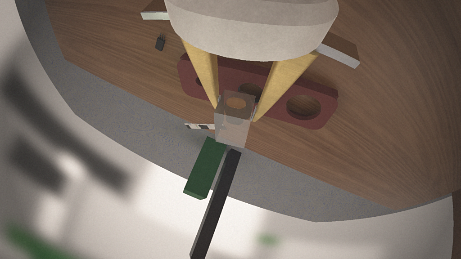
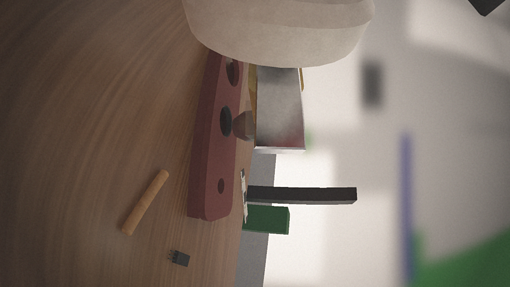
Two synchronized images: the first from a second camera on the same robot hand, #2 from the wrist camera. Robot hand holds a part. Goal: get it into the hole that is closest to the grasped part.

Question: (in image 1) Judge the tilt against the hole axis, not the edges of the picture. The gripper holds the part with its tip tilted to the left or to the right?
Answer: The tip is tilted to the left.
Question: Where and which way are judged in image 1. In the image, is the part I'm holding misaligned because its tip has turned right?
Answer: No
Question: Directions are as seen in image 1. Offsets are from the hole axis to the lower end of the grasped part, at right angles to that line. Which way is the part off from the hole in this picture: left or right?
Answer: left
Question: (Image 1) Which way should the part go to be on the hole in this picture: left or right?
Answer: right
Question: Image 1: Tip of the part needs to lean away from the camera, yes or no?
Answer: No
